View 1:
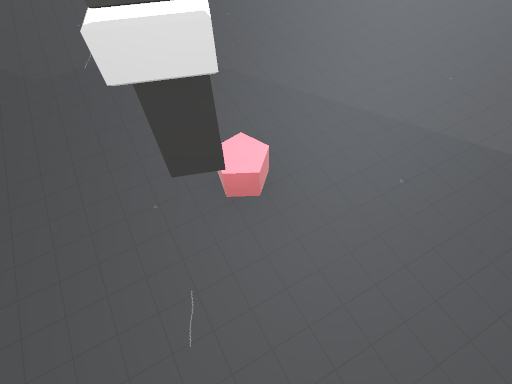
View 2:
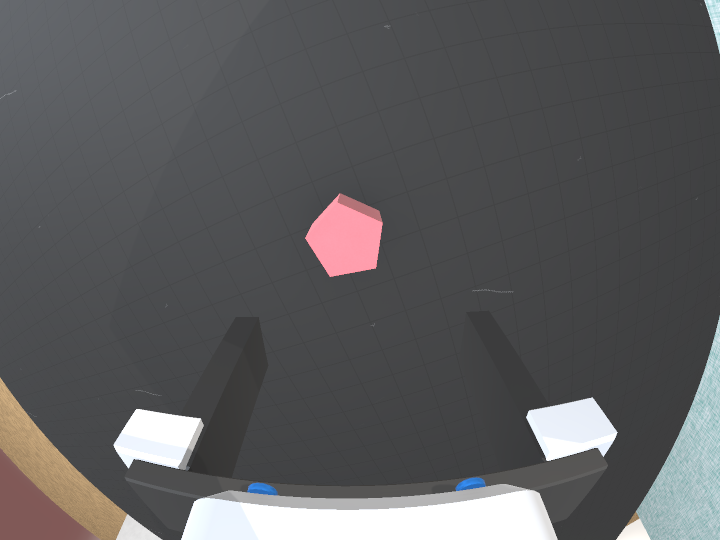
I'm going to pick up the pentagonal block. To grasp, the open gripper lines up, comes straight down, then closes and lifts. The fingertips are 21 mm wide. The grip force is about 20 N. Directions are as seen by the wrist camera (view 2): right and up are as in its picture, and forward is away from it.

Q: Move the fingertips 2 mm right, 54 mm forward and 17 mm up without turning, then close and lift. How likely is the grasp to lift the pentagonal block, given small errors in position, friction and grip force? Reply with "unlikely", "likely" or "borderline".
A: unlikely

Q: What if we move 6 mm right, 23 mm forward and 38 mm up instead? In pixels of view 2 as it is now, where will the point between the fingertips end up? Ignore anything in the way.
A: (378, 237)
